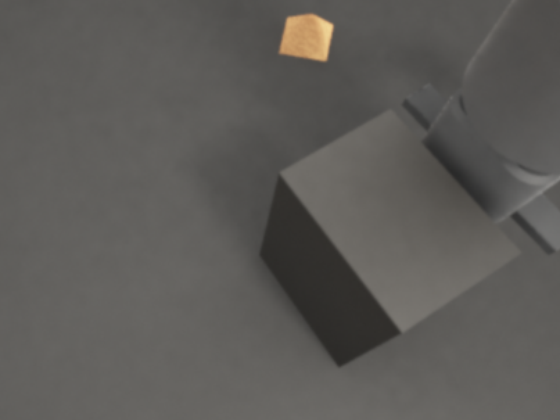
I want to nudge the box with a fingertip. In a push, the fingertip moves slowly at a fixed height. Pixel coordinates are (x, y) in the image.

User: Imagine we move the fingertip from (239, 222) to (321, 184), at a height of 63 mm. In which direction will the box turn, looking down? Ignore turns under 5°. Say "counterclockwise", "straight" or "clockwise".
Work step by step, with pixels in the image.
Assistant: In the image, it goes mostly right.
The center of mass is at (361, 254). Projected to the push's height, it's at (371, 241).
The push's line passes above the center of mass.
Pushing right, above the center of mass, turns it clockwise.
Answer: clockwise
